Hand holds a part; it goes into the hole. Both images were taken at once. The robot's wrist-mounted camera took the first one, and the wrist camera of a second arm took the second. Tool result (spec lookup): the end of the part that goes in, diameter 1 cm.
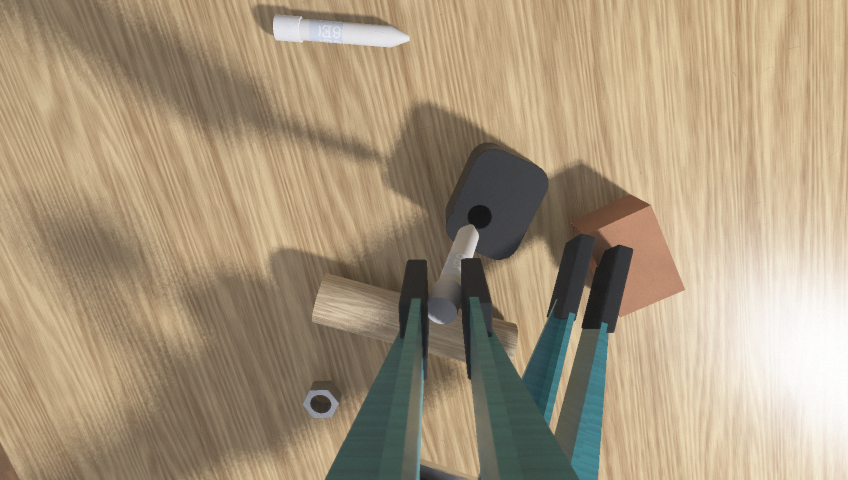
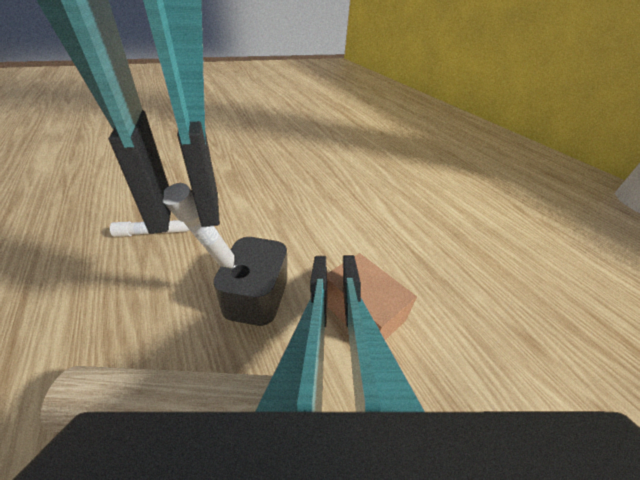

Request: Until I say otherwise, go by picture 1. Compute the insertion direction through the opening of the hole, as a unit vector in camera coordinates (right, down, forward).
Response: [0.04, -0.27, 0.96]
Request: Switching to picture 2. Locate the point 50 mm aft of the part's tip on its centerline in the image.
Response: (193, 216)
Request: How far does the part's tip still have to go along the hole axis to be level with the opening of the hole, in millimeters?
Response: 8.3 mm
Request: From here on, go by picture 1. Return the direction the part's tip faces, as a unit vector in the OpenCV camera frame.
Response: [0.25, -0.47, 0.84]
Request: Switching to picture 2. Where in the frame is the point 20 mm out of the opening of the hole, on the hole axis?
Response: (236, 248)
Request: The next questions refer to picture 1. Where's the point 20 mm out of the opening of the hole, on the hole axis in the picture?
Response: (482, 227)
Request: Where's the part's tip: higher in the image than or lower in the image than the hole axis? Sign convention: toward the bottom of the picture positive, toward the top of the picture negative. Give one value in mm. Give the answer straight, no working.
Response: 2.7
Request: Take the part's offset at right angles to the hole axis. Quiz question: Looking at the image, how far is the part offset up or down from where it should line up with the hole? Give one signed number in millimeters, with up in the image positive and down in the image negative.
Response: -2.7 mm
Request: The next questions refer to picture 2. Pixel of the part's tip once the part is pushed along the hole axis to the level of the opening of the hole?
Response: (233, 275)
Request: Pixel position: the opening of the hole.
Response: (240, 271)
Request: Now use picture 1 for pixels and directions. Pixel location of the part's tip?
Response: (471, 226)
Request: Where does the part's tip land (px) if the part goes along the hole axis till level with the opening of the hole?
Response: (470, 222)
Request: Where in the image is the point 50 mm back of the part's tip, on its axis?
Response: (449, 286)
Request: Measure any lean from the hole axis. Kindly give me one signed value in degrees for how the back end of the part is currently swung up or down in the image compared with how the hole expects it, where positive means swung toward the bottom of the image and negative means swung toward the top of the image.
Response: +13.1°
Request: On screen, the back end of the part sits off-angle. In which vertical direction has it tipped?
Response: Down
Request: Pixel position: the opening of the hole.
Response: (479, 216)
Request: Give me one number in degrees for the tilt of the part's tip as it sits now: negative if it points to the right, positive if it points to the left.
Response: -12.6°
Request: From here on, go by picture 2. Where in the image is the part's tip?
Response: (231, 266)
